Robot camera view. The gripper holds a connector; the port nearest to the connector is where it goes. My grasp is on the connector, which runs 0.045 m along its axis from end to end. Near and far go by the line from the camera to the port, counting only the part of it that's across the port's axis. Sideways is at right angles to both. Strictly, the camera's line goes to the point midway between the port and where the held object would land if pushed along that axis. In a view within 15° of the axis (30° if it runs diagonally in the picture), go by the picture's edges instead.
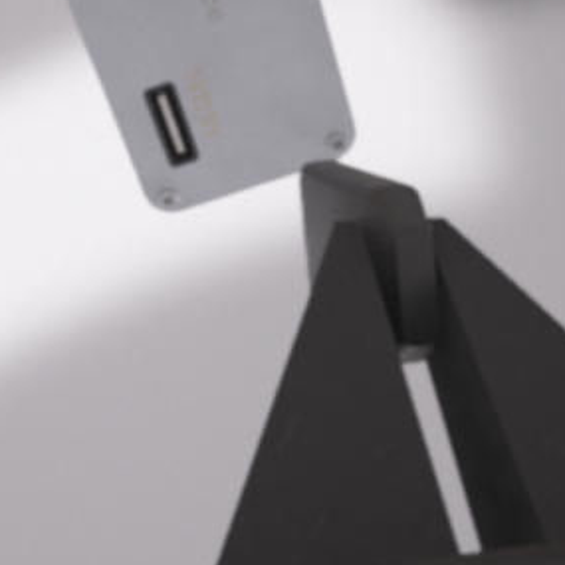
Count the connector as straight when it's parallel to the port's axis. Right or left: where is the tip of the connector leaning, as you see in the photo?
left

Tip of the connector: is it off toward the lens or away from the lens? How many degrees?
Away from the lens, 18°

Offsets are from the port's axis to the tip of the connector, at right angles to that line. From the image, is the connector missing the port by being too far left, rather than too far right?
No

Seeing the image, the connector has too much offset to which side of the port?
The right

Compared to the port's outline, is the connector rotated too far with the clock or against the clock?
with

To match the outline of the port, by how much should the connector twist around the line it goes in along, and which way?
Anticlockwise, 16°.

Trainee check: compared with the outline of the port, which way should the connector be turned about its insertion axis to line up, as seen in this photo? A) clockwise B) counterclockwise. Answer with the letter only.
B
